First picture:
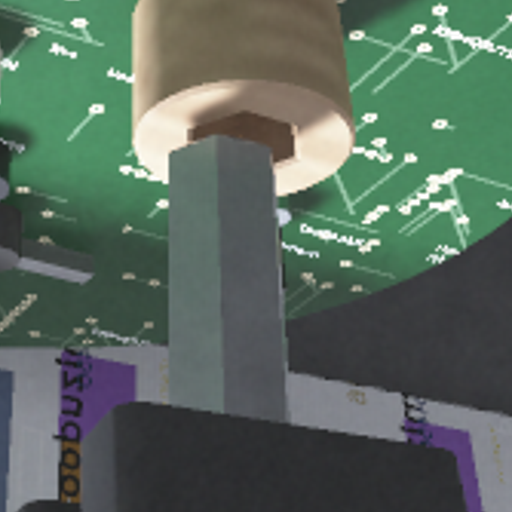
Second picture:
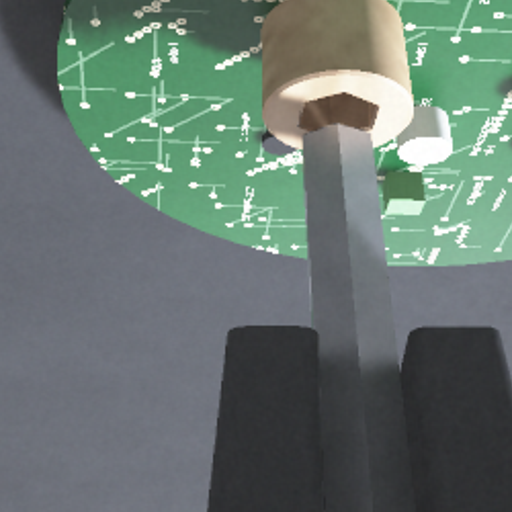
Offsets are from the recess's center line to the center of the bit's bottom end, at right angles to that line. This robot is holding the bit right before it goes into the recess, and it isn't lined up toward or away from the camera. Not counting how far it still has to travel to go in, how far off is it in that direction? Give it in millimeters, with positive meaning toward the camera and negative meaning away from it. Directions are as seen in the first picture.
+1.3 mm
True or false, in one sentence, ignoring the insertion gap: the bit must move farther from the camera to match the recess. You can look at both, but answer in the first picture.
True, it must move farther from the camera.
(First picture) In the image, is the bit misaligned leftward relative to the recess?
Yes
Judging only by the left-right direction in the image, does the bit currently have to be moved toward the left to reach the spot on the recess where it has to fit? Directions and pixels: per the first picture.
No
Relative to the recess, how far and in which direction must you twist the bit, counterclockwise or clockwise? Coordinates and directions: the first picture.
Twist it 6° clockwise.
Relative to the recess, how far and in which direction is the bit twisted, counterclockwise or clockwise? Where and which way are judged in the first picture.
It's twisted 6° counterclockwise.
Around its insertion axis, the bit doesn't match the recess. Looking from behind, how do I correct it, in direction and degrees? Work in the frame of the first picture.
Clockwise by 6°
